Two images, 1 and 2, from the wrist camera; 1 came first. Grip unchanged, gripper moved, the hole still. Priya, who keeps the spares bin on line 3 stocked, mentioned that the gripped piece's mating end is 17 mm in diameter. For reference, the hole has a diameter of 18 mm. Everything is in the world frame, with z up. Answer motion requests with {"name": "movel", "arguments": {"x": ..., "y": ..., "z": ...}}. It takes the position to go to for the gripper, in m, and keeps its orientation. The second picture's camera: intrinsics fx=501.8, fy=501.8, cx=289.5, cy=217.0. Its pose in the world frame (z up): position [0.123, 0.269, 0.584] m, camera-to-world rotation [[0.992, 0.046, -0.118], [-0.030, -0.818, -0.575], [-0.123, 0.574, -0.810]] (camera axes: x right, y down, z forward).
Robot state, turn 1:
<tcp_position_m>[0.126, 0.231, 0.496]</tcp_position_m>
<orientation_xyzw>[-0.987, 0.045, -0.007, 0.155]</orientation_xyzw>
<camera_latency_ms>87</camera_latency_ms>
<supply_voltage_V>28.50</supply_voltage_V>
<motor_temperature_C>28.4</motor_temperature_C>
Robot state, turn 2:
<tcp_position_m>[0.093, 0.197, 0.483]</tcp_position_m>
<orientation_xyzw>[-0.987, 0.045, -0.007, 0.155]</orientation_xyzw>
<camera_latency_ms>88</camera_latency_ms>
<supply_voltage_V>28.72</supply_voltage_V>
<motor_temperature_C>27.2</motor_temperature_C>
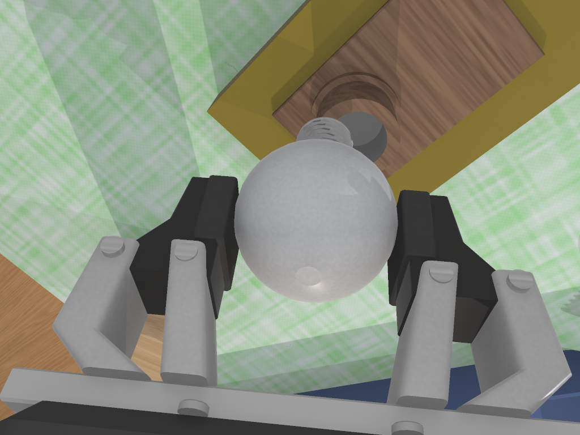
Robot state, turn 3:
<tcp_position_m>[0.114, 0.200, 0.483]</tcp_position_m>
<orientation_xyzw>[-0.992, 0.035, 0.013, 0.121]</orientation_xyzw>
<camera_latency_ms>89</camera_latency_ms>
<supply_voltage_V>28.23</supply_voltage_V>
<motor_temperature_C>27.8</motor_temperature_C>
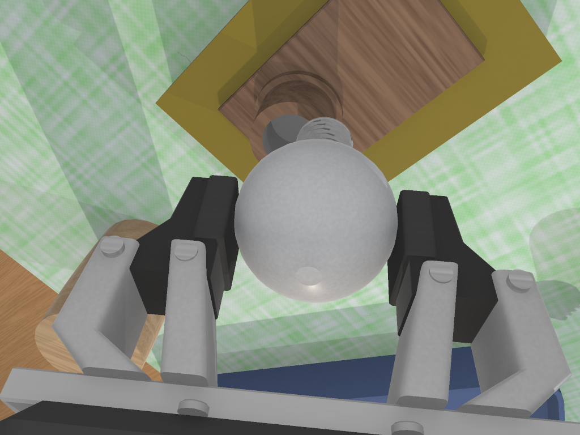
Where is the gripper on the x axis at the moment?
0.114 m
